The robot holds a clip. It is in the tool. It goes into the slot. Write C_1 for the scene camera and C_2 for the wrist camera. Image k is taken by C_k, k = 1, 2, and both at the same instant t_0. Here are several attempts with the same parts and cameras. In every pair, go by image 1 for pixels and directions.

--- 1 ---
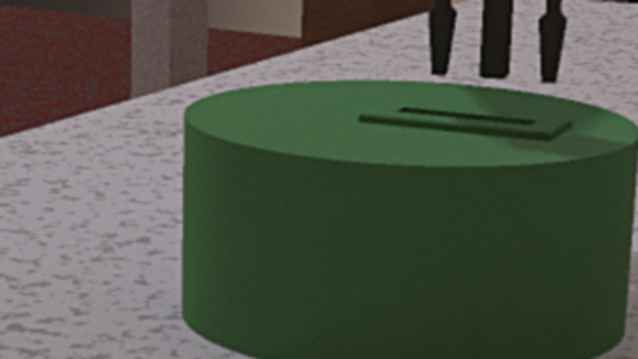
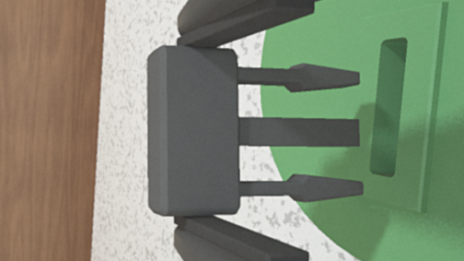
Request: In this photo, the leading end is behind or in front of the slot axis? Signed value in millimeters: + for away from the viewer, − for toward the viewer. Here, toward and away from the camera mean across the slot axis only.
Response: -1
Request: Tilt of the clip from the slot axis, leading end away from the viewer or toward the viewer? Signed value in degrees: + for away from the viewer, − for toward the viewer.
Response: 0
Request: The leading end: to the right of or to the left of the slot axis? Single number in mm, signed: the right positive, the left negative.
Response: 5
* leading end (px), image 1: (494, 77)

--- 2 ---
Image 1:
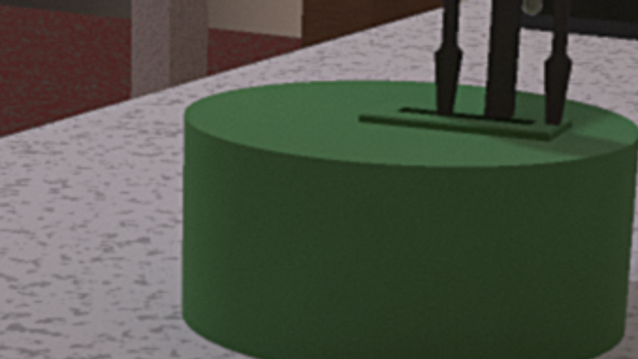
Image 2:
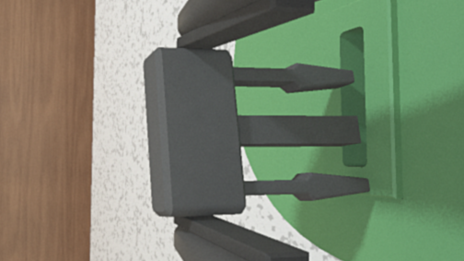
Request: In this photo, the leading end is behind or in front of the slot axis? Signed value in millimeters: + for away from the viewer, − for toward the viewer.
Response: -2
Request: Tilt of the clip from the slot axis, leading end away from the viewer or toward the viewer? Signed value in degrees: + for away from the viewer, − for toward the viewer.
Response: 0
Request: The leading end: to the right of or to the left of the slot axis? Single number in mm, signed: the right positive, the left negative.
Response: 7
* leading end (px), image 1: (499, 118)
